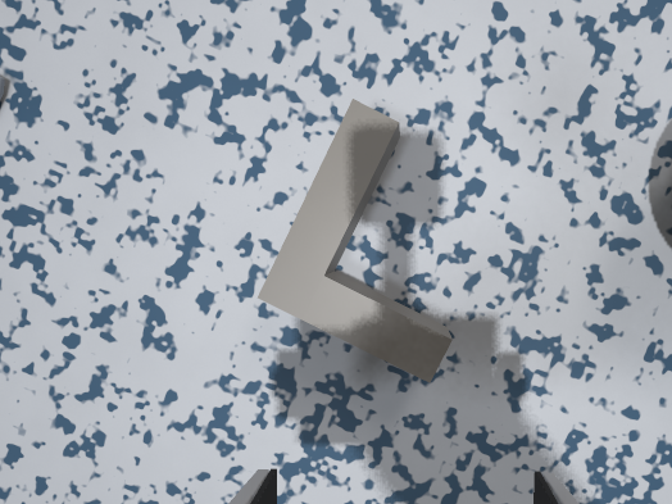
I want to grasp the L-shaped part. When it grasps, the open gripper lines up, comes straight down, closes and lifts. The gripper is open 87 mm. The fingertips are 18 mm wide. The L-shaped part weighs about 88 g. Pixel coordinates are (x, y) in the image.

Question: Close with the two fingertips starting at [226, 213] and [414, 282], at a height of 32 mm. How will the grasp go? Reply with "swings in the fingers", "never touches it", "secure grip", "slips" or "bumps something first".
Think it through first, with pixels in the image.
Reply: Way in: clear.
Between the pads: nothing. They close 7 mm short of it.
Answer: never touches it
